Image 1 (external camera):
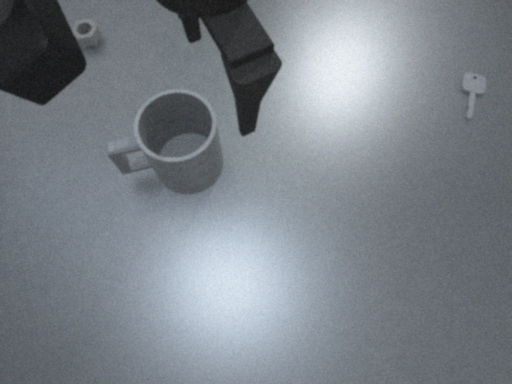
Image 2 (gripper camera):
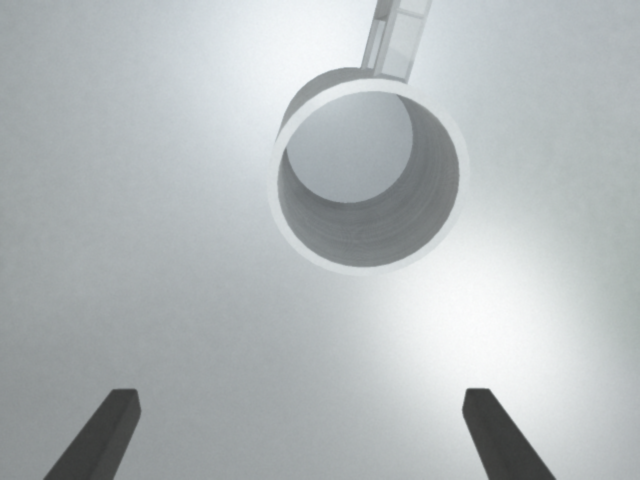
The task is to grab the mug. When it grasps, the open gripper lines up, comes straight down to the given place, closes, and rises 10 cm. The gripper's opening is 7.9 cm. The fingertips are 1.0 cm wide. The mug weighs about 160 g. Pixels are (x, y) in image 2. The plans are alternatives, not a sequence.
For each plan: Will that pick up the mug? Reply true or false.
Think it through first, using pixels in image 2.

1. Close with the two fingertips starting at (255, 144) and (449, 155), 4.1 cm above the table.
Way in: clear.
The fingers overlap it by 3.4 cm from their tips.
Width at the pads: 6.7 cm
Once gripped, the pads press on it head-on.
Weight: about 160 g
Center of mass: (359, 142), 0.2 cm horizontally from the middle of where it's gripped
The pads can hold that.
Answer: true

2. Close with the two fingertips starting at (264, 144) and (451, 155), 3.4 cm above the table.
Way in: clear.
The fingers overlap it by 4.1 cm from their tips.
Width at the pads: 6.7 cm
Once gripped, the pads press on it head-on.
Weight: about 160 g
Center of mass: (359, 142), 0.4 cm horizontally from the middle of where it's gripped
The pads can hold that.
Answer: true
